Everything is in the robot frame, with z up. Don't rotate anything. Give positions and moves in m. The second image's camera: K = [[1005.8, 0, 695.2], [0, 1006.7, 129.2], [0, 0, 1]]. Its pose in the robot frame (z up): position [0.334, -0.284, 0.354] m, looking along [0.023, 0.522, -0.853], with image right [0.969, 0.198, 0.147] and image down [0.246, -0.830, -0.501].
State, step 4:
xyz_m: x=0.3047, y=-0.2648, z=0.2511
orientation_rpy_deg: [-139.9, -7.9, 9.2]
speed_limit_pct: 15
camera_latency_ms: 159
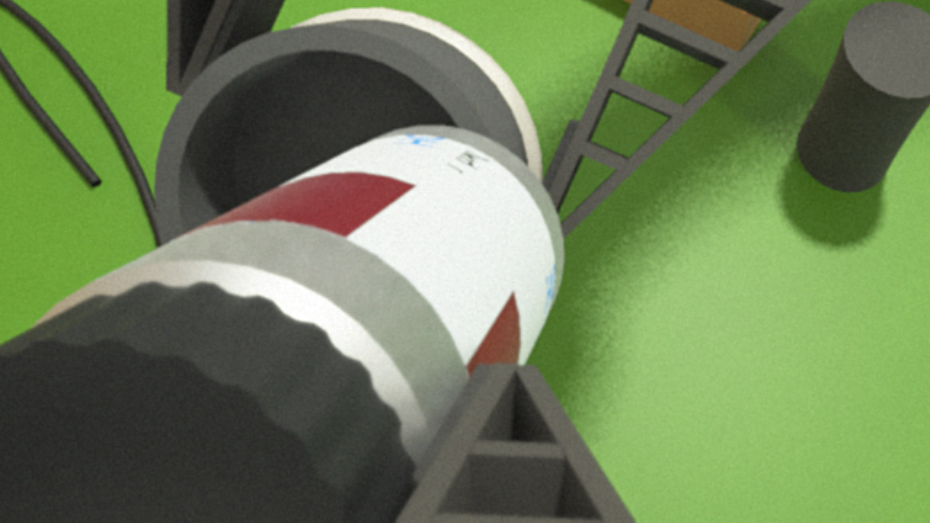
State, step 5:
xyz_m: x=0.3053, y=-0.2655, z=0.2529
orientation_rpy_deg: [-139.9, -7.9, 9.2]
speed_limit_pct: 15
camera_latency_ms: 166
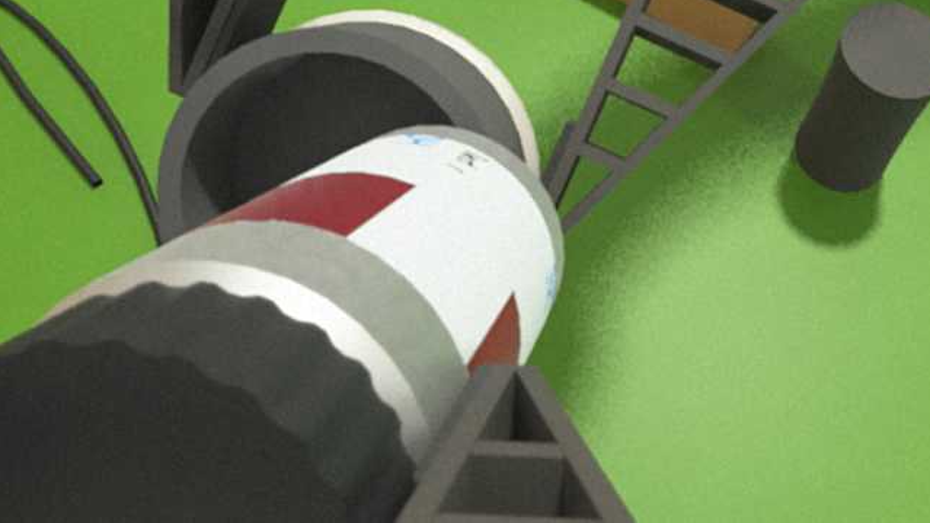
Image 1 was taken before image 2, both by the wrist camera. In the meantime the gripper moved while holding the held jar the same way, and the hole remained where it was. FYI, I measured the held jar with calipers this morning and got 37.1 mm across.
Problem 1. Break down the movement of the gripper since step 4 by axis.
x=0.0006, y=-0.0007, z=0.0018

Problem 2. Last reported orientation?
[-139.9, -7.9, 9.2]
